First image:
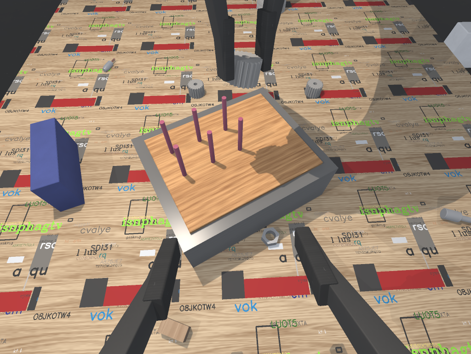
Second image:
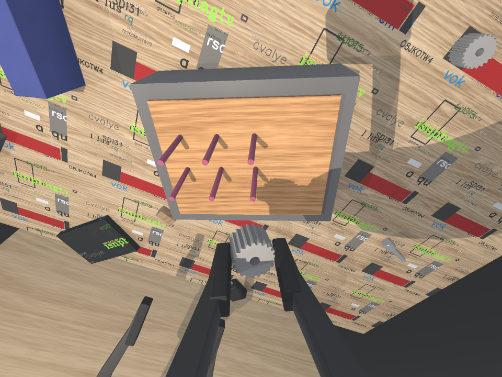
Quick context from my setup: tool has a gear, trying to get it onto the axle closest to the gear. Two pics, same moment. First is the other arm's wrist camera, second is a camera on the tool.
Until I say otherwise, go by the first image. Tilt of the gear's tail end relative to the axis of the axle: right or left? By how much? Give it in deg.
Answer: 8.4° right

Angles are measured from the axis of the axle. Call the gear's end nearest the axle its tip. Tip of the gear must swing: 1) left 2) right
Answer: 2

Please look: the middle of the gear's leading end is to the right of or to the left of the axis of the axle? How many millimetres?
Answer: 0.0 mm

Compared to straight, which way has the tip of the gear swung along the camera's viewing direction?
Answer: Toward the camera

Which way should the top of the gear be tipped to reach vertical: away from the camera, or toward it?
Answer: toward

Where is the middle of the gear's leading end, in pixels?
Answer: (241, 81)

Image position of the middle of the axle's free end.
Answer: (240, 118)

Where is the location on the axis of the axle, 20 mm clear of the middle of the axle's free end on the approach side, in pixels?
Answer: (241, 103)

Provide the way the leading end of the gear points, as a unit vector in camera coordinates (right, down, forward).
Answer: [-0.16, 0.73, 0.67]

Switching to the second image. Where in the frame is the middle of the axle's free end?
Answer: (252, 199)

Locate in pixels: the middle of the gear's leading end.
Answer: (248, 240)

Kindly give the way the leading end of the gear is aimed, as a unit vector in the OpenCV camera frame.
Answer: [-0.20, -0.42, 0.88]

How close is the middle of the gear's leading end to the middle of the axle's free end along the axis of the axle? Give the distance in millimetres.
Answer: 45.4 mm

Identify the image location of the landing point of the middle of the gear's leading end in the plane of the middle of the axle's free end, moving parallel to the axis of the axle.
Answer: (252, 199)

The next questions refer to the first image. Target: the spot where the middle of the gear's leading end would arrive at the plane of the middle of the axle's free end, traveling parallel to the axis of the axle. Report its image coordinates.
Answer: (240, 119)
